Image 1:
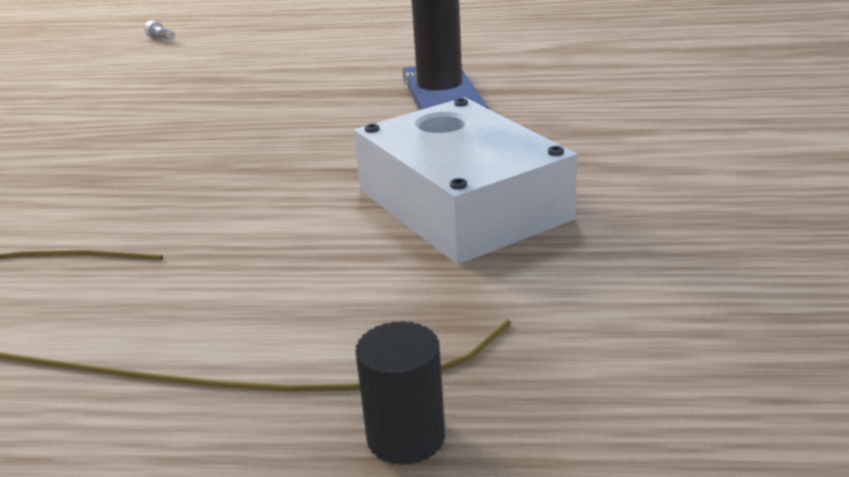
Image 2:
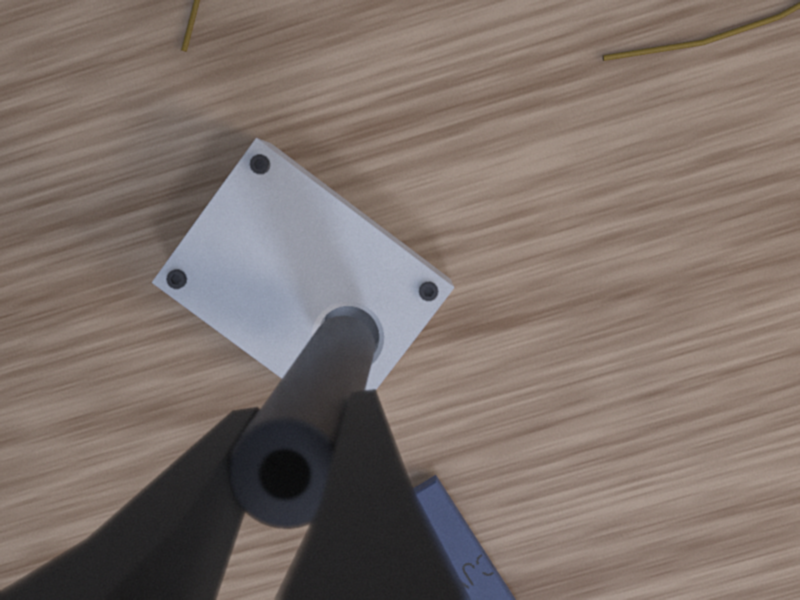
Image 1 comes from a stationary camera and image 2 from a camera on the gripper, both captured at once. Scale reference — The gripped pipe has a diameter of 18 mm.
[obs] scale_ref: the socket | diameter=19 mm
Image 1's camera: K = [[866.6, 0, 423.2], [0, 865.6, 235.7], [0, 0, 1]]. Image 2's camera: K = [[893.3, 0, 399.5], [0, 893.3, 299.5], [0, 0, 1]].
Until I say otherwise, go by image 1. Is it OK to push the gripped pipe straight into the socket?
Yes. It's lined up and straight, so guide it straight in.
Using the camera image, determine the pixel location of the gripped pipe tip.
[439, 82]
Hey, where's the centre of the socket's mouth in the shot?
[441, 122]
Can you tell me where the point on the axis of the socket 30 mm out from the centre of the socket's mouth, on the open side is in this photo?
[437, 49]
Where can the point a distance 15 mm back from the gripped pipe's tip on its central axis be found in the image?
[437, 45]
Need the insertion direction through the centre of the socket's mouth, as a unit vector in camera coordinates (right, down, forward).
[0.06, 0.86, 0.50]
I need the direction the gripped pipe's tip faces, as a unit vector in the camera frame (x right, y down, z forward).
[0.06, 0.87, 0.50]
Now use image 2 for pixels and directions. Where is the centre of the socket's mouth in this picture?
[347, 337]
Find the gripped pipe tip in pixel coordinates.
[343, 346]
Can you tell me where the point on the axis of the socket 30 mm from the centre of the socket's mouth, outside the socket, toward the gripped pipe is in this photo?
[339, 355]
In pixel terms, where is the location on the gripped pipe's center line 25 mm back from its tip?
[335, 363]
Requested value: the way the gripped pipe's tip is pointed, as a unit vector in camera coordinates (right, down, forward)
[0.02, -0.12, 0.99]
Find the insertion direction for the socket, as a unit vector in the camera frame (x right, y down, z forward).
[0.01, -0.12, 0.99]
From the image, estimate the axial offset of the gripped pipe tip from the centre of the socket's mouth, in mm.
17 mm
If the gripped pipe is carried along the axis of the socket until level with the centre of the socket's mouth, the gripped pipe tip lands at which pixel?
[347, 337]
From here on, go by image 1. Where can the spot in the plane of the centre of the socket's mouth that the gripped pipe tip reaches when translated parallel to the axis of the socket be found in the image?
[441, 122]
